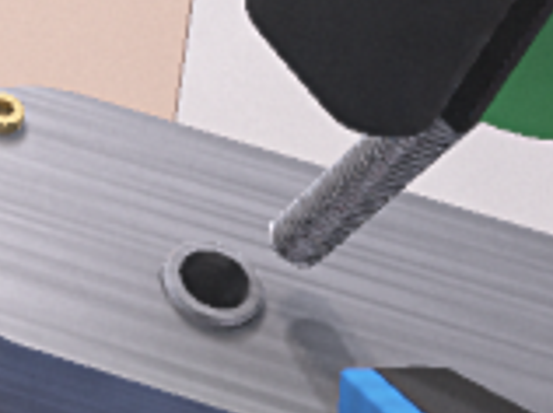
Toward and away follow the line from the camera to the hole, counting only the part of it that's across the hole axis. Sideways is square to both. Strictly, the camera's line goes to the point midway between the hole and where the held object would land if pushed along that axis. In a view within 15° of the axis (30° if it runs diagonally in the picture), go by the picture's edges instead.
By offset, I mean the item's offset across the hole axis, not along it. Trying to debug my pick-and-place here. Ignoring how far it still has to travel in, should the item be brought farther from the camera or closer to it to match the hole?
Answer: Closer
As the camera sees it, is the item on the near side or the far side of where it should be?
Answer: the far side
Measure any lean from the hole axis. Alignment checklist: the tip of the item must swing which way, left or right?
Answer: right
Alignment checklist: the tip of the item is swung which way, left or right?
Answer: left
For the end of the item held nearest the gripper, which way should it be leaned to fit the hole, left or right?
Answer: left
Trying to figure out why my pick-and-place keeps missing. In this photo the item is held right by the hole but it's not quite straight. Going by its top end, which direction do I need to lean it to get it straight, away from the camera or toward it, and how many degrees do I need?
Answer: Away from the camera, 3°
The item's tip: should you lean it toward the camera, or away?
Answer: toward
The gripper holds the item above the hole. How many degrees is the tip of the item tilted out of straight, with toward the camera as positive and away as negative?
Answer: -3°
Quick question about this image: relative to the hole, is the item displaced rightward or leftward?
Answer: It's displaced rightward.
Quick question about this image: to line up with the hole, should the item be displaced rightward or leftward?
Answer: It should be displaced leftward.
